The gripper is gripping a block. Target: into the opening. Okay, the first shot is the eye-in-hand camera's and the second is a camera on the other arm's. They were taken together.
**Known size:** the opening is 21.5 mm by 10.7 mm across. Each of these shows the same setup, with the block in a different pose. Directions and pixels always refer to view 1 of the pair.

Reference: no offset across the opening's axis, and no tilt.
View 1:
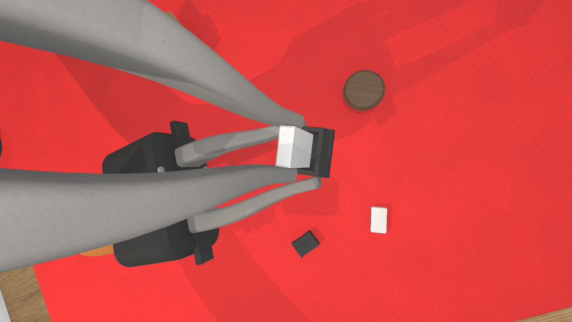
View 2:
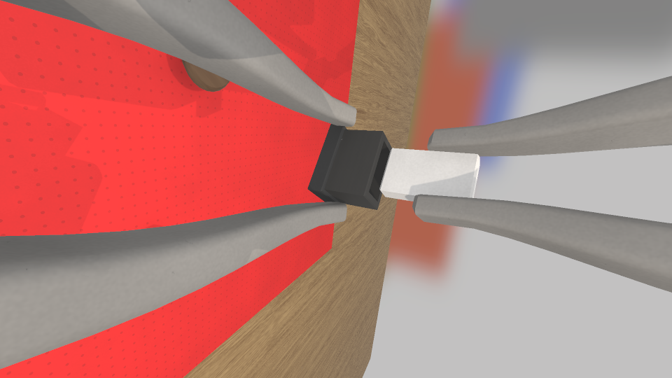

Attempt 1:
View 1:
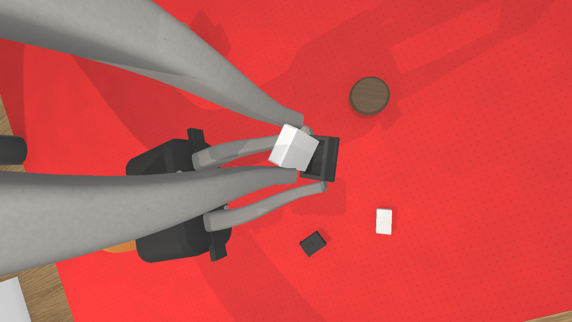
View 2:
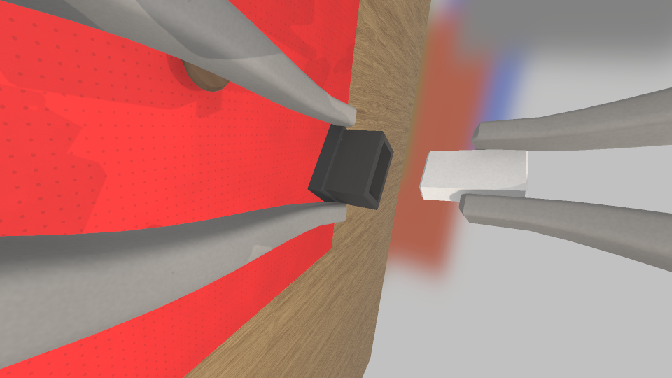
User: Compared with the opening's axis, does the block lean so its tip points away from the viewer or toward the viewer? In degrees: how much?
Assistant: Toward, 3°
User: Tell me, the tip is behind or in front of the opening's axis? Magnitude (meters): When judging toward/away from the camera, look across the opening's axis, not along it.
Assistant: In front, 0.001 m
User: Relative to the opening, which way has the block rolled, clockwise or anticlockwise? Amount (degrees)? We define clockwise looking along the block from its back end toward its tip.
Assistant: Clockwise, 18°
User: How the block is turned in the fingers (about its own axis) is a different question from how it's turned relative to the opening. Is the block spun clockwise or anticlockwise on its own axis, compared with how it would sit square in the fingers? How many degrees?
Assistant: Clockwise, 18°
